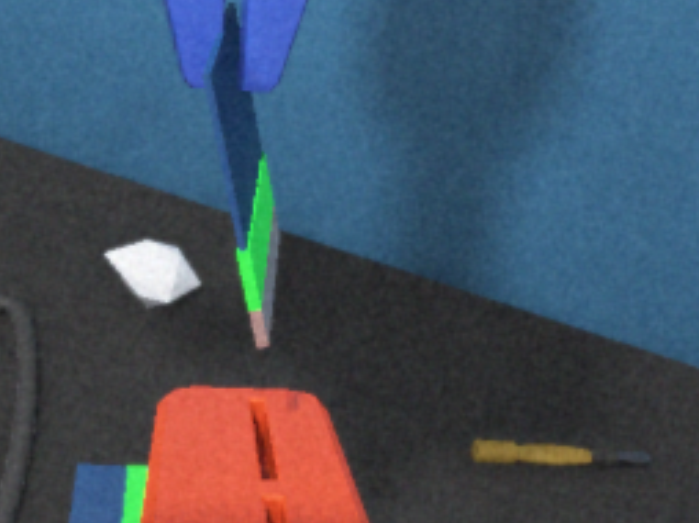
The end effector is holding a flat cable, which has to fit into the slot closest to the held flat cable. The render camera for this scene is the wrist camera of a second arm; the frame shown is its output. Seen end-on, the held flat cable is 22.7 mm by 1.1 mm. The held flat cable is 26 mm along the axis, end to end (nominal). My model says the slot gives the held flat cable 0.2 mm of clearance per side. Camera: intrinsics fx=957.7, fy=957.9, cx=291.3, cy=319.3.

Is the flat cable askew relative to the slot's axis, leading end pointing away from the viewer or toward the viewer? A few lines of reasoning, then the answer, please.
If it were straight, the flat cable would be seen about 79° from end-on
It's seen about 61° from end-on
Its tail end leans 79 - 61 = 18° toward the viewer, so its leading end points away from the viewer
Answer: Away
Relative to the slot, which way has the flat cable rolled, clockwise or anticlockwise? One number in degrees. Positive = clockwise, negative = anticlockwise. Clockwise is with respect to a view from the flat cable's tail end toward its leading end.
+8
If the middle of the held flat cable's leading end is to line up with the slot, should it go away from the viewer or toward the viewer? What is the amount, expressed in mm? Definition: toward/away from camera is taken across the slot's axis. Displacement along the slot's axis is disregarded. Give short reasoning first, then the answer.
Leading end at (269, 285), slot at (263, 434)
Gap along the axis ≈ 15.1 mm
Pushed straight in, it lands at (261, 426)
Its miss has a component of 7.9 px away from the viewer
Scale that way ≈ 3.33 px/mm
Offset = 7.9 / 3.33 = 2.4 mm
Answer: Toward, 2.4 mm
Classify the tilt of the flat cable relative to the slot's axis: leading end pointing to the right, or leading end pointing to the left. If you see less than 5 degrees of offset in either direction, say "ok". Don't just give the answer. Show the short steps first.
Leading end at (269, 285)
20 mm back along its center line: (232, 96)
If it were straight, that would be at (280, 83)
The difference has a component of 46.2 px to the left
At about 10.67 px/mm, that's 46.2 / 10.67 = 4.3 mm
Its tail end leans asin(4.3 / 20) = 12° that way, so its leading end points to the right
Answer: Right
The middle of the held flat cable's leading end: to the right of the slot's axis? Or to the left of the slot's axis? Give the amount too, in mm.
Left, 0.2 mm
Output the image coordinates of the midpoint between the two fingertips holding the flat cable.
(229, 90)
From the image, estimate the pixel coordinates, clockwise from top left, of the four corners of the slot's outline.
(250, 398), (264, 399), (279, 479), (262, 479)
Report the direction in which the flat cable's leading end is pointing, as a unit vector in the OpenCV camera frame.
[0.16, 0.84, 0.52]
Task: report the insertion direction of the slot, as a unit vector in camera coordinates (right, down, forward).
[-0.06, 0.97, 0.23]
